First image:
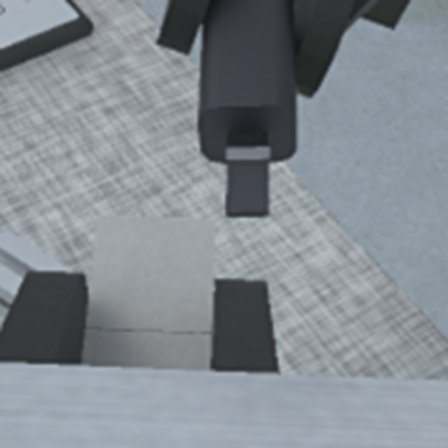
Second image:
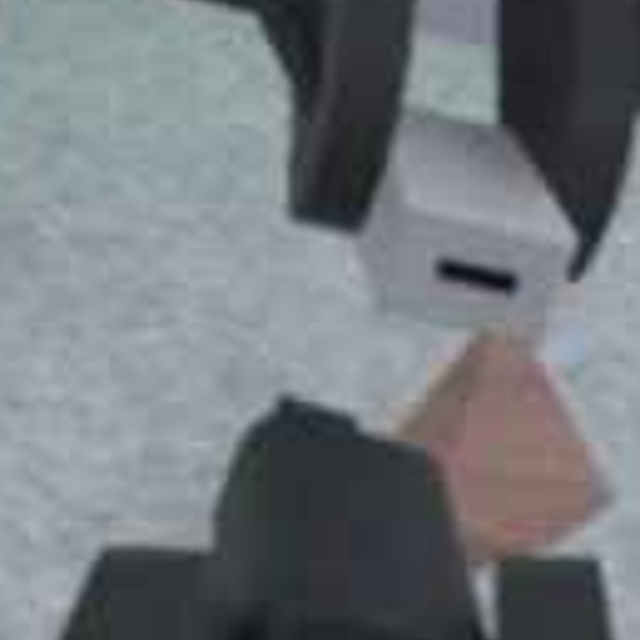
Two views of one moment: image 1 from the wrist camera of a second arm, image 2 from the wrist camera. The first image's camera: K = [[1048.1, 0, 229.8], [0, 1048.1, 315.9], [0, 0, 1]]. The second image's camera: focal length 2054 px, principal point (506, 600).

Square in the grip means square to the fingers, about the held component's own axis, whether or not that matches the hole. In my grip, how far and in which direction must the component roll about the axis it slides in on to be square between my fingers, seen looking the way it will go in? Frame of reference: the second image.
20° counterclockwise

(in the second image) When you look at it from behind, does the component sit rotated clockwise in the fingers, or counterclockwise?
clockwise

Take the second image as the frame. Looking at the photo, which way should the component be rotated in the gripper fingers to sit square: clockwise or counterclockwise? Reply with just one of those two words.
counterclockwise

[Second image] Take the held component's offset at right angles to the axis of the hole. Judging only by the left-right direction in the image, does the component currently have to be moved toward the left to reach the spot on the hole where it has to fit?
No

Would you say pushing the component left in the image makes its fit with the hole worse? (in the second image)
Yes

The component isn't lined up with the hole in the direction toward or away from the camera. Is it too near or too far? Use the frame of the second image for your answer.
Too far

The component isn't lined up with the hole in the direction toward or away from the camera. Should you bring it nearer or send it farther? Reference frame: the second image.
Nearer

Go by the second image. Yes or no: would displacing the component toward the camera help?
Yes

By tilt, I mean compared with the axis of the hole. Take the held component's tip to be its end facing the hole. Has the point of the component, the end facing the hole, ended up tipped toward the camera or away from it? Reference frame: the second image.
Toward the camera

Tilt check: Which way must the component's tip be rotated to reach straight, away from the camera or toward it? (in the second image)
The tip must be rotated 3° away from the camera.
